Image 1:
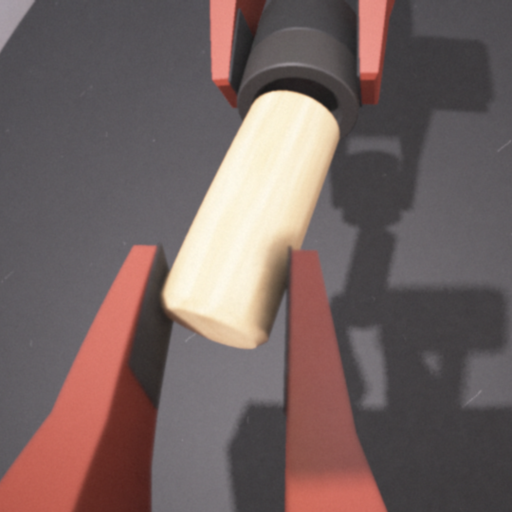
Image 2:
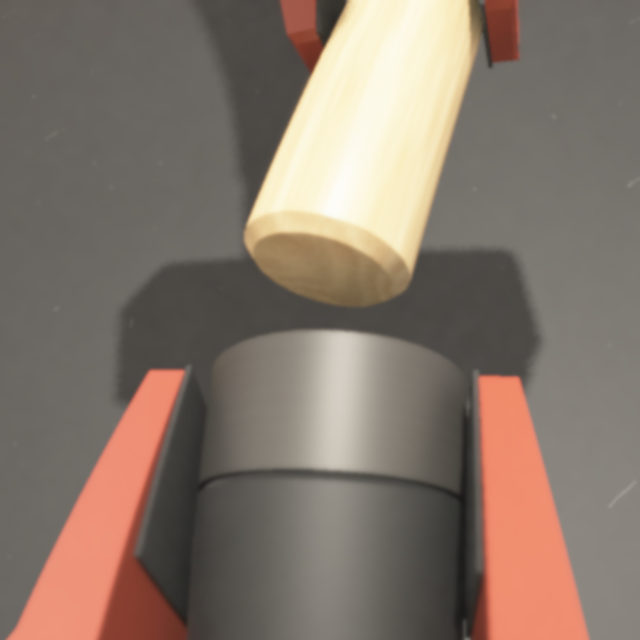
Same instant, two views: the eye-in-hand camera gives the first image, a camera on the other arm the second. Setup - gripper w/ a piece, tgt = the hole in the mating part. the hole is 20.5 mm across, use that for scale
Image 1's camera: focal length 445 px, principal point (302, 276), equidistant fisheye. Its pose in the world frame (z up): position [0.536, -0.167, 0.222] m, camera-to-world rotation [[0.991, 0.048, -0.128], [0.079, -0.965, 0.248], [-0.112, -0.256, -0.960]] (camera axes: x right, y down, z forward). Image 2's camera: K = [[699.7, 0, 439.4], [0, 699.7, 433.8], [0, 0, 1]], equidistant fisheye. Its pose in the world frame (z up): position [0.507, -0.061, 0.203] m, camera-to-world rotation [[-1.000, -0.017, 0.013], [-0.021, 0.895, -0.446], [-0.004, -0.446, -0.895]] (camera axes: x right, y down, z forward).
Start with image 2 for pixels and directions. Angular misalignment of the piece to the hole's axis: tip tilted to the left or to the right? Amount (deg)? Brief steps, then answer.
Tip at (322, 271)
30 mm back along its center line: (388, 86)
If it were straight, that would be at (345, 85)
The difference has a component of 43.2 px to the right
At about 7.38 px/mm, that's 43.2 / 7.38 = 5.9 mm
Its tail end leans asin(5.9 / 30) = 11° that way, so its tip points to the left
=> 11° left
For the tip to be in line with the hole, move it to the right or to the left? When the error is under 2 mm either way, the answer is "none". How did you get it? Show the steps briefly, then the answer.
Tip at (322, 271), hole at (339, 382)
Gap along the axis ≈ 10.7 mm
Pushed straight in, it lands at (313, 357)
Its miss has a component of 27.9 px to the left
Scale that way ≈ 8.8 px/mm
Offset = 27.9 / 8.8 = 3.2 mm
=> Right
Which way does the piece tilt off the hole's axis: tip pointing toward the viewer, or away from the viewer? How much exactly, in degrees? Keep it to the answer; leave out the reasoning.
3° away
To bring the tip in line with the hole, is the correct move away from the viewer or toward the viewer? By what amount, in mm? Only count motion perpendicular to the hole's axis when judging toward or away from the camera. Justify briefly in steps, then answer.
Image 2: tip at (322, 271), hole at (339, 382)
Image 1: tip at (296, 121), hole at (297, 111)
Let g be the gap along the axis, d the offset away from image 2's camera, and s the offset to the right in image 2
s ≈ -3.2 mm
In image 2 it looks 12.5 mm out along the axis: 0.94 g - 0.35 d - 0.01 s = 12.5
In image 1 it looks 2.2 mm out along the axis: 0.71 g + 0.65 d + 0.28 s = 2.2
Solving: g = 10.7 mm, d = -6.9 mm
=> 6.9 mm away
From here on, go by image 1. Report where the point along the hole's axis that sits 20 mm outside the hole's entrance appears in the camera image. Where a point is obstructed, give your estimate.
(287, 174)
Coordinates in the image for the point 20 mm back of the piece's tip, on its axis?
(265, 192)
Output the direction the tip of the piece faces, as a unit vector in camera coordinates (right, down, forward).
[0.29, -0.88, 0.38]
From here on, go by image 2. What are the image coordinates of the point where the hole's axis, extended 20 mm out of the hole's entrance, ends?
(351, 238)
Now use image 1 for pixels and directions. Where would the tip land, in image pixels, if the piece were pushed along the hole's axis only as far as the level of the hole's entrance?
(301, 88)
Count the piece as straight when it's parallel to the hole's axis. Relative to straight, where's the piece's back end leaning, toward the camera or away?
It's leaning away from the camera.
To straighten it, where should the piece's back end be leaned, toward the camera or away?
It should be leaned toward the camera.
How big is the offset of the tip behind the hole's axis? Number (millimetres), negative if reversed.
-7.6
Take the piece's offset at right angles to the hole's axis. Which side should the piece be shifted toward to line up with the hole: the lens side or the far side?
the far side
